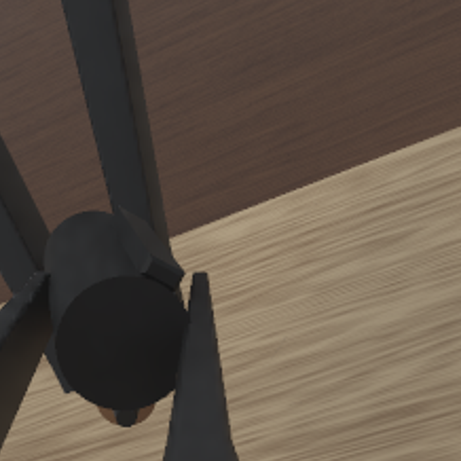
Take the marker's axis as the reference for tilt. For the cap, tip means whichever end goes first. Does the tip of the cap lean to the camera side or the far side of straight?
It leans to the far side, by 11°.
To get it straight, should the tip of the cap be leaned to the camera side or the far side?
Lean it 11° to the camera side.
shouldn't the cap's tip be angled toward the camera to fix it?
yes
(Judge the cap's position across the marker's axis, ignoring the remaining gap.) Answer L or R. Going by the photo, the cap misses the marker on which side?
L
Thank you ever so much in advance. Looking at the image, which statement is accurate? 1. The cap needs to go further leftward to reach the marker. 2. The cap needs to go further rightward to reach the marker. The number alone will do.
2
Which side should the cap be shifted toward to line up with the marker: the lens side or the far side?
the far side
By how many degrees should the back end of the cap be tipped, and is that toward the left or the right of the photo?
5°, toward the left.
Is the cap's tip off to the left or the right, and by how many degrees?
The left, 5°
